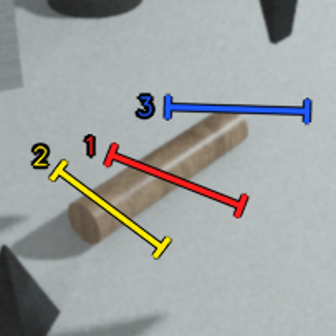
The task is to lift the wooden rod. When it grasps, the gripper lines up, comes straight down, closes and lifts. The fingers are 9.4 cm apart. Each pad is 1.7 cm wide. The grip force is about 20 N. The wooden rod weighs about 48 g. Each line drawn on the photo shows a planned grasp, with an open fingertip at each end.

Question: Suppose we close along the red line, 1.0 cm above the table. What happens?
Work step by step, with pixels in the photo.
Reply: Open fingertips: (111, 154) and (241, 205)
Way in: clear.
The fingers overlap it by 1.7 cm from their tips.
Width at the pads: 2.8 cm
Once gripped, the pads press on it about 5° from head-on.
Weight: about 48 g
Center of mass: (163, 170), 0.1 cm horizontally from the middle of where it's gripped
The pads can hold that.
Answer: It's held firmly, and lifts cleanly.
